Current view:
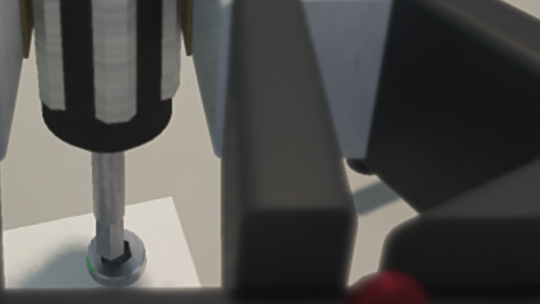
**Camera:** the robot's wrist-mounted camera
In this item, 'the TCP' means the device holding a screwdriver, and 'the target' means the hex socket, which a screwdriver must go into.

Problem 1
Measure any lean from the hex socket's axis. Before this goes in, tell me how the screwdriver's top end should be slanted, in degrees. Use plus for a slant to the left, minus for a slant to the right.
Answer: +5°
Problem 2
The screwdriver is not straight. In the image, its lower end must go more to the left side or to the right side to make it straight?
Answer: right
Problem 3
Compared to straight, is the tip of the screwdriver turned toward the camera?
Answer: Yes
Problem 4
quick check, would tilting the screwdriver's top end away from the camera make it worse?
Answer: yes
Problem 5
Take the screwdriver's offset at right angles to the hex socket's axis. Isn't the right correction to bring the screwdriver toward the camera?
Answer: No
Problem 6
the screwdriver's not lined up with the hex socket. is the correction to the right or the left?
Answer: to the right
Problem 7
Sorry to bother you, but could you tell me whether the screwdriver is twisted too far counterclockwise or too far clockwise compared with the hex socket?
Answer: Clockwise
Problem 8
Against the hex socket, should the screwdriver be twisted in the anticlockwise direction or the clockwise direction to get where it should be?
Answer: anticlockwise
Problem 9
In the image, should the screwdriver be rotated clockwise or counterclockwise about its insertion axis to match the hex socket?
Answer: counterclockwise
